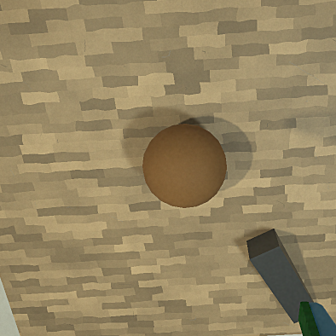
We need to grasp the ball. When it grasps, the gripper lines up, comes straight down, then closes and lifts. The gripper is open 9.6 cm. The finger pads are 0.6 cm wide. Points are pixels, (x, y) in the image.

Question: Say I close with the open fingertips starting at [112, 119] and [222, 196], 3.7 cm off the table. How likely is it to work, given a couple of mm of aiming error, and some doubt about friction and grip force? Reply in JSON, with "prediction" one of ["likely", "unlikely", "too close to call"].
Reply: {"prediction": "likely"}
